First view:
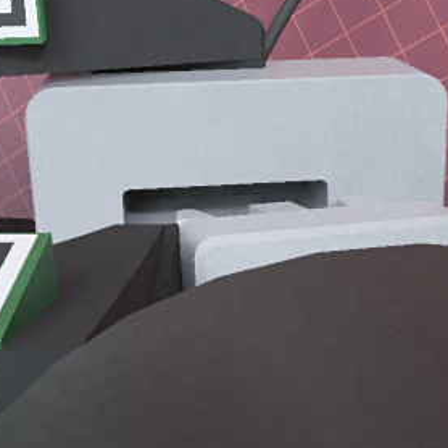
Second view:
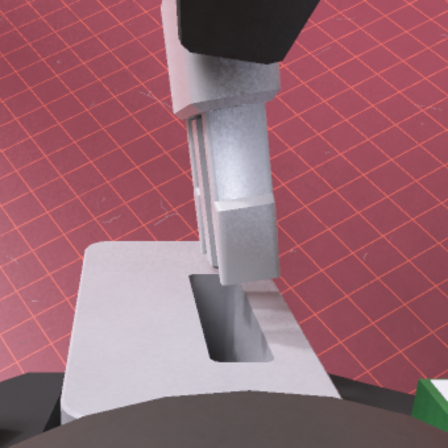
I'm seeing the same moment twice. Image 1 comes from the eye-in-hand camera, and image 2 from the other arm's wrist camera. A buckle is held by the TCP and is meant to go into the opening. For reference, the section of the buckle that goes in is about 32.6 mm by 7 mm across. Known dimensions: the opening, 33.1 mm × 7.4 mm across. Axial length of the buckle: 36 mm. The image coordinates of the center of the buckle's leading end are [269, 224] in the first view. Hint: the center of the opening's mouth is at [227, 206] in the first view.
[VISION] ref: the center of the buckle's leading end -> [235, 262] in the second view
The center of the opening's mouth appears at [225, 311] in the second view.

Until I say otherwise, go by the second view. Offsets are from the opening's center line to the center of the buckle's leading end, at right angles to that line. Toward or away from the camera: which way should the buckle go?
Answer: Toward the camera

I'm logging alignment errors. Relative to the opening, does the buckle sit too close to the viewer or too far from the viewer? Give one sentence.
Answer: It sits too far from the viewer.

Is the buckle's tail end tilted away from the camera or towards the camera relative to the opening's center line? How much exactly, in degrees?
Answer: 6 degrees away

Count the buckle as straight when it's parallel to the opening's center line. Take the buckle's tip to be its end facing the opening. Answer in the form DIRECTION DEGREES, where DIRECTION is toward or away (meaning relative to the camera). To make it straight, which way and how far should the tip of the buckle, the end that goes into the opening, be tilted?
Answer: away 6

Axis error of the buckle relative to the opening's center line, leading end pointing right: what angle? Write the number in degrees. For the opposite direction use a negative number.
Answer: 10

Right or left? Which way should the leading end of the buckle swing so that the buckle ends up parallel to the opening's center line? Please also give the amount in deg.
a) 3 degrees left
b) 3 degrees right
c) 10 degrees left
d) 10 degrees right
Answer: c

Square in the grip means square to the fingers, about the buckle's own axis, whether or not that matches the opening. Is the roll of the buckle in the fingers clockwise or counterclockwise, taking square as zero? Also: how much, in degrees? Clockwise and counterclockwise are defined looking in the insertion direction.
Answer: 2 degrees counterclockwise

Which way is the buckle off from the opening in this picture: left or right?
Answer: right

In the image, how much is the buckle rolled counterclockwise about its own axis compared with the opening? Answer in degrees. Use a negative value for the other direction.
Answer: 0
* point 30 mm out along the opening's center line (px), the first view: [247, 271]
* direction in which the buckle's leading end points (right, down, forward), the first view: [-0.25, -0.15, 0.96]
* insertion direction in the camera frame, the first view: [-0.13, -0.31, 0.94]
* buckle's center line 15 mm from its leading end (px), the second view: [223, 149]
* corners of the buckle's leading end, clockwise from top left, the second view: [200, 251], [245, 244], [281, 277], [222, 286]
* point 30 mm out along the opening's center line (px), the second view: [241, 66]
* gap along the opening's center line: 4.9 mm
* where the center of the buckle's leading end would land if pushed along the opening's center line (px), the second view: [233, 296]
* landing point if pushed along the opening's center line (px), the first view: [265, 215]

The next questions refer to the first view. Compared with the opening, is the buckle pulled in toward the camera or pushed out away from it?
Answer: Pushed out

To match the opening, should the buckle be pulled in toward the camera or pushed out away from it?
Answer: Pulled in
